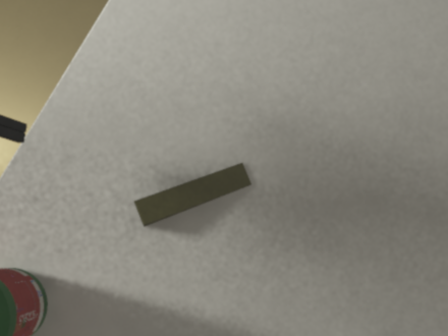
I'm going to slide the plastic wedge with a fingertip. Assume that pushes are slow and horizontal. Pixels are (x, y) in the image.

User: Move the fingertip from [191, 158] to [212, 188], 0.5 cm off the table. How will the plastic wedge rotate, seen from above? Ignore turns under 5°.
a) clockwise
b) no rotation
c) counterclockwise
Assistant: a
